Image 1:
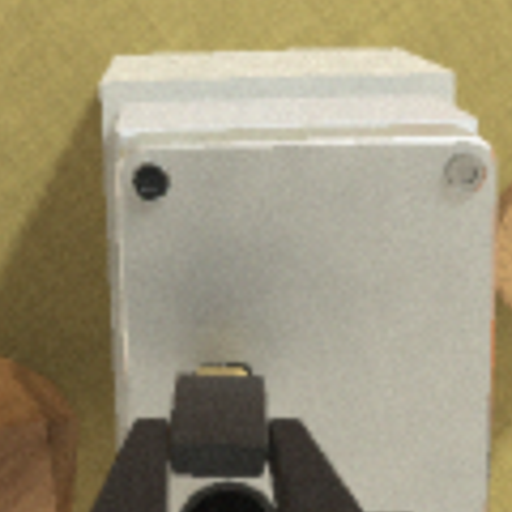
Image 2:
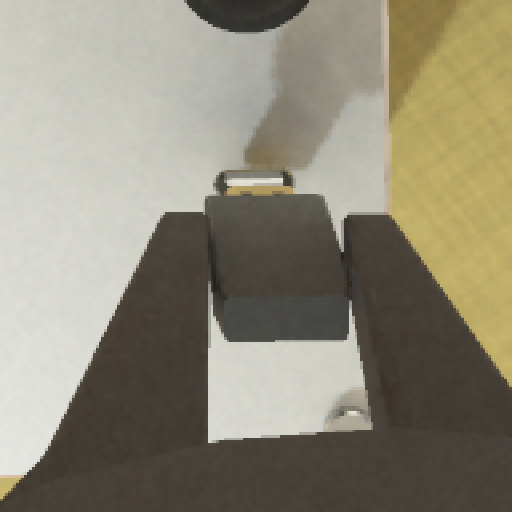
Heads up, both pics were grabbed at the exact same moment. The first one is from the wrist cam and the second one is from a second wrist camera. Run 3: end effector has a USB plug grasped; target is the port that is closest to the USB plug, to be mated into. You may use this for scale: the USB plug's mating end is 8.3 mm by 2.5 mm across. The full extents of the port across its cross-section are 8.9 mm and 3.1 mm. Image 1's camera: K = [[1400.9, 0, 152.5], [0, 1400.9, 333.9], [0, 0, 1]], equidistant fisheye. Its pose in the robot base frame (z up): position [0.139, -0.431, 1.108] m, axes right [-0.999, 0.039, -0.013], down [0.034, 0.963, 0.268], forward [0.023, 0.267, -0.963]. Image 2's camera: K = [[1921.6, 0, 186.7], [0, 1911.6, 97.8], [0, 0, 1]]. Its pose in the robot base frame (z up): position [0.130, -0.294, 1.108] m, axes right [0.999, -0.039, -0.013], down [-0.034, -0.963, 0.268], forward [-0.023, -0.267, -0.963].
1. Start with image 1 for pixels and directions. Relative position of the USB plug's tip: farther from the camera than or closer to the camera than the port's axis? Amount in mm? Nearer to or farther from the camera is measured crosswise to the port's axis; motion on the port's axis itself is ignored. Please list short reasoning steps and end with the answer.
Image 1: tip at (220, 375), port at (224, 374)
Image 2: tip at (260, 195), port at (254, 184)
Let g be the gap along the axis, d the offset away from image 1's camera, and s the offset to the right in image 1
s ≈ -0.6 mm
In image 1 it looks 0.1 mm out along the axis: 0.3 g + 0.95 d = 0.1
In image 2 it looks 1.3 mm out along the axis: 0.31 g - 0.95 d + 0.05 s = 1.3
Solving: g = 2.3 mm, d = -0.6 mm
Final answer: closer, 0.6 mm
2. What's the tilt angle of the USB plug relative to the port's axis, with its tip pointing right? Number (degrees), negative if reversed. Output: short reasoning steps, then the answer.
Tip at (220, 375)
30 mm back along its center line: (218, 439)
If it were straight, that would be at (227, 439)
The difference has a component of 9.2 px left
At about 7.23 px/mm, that's 9.2 / 7.23 = 1.3 mm
Its back end leans asin(1.3 / 30) = 2° that way, so its tip points right
Final answer: 2
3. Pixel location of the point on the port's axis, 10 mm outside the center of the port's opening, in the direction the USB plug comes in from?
(226, 394)
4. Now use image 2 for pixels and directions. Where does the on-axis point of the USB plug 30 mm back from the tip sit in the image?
(280, 288)
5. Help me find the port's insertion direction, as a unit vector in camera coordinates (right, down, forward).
[0.01, -0.27, 0.96]
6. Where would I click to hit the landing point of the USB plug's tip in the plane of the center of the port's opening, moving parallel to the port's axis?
(259, 188)
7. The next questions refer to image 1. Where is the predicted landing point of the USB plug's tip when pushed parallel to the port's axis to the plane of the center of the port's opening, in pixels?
(220, 371)
